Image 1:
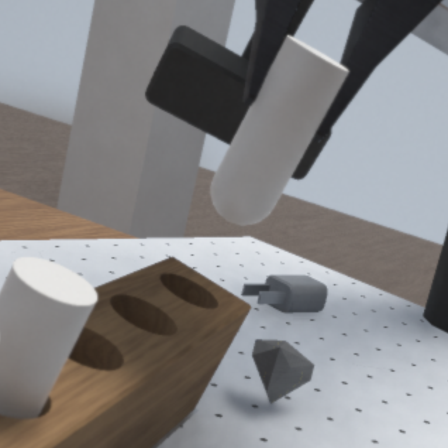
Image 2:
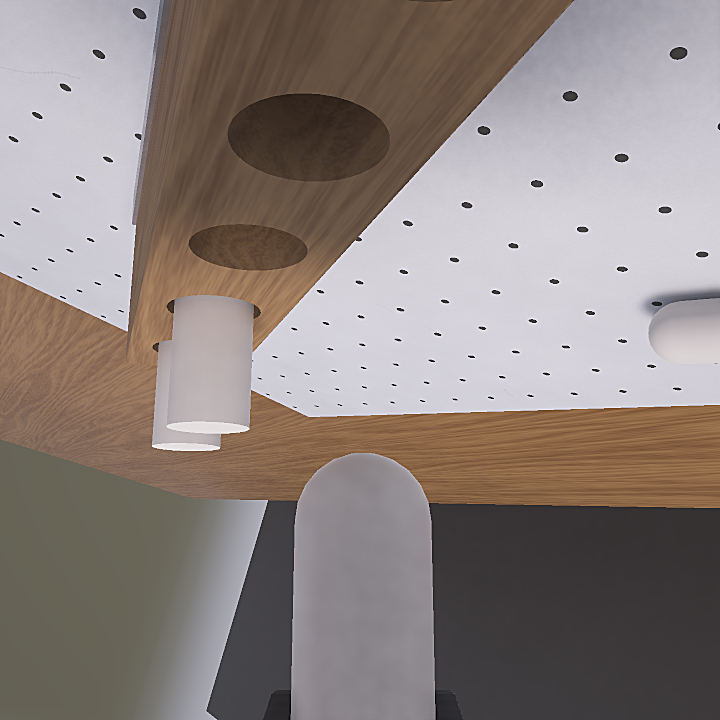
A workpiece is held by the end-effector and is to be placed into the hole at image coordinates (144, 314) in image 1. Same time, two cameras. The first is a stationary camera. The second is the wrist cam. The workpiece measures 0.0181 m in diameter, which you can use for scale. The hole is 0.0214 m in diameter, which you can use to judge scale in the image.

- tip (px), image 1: (229, 219)
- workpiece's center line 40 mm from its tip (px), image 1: (299, 87)
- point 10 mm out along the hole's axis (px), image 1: (159, 286)
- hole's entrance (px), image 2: (309, 142)
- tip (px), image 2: (363, 454)
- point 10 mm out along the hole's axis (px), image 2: (308, 212)
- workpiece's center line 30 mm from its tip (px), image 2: (363, 692)
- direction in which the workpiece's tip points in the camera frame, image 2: [0.00, -0.97, 0.22]
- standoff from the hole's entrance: 40 mm
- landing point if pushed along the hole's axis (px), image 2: (363, 184)
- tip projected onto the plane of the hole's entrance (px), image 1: (164, 340)

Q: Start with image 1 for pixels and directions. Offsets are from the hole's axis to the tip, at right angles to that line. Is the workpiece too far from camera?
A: No

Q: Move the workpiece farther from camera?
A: Yes

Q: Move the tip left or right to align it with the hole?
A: left

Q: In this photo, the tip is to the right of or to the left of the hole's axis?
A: right

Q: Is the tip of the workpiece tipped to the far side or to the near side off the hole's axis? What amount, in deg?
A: 0.0°

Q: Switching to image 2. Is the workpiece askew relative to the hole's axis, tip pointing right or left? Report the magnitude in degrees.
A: 0.0°
